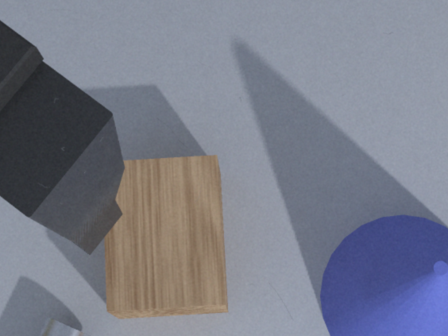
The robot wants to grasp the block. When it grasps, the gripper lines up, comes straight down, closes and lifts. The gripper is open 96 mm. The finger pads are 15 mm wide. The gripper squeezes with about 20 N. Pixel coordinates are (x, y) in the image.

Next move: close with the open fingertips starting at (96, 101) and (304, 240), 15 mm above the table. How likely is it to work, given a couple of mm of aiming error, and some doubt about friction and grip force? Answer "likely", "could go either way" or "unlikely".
unlikely
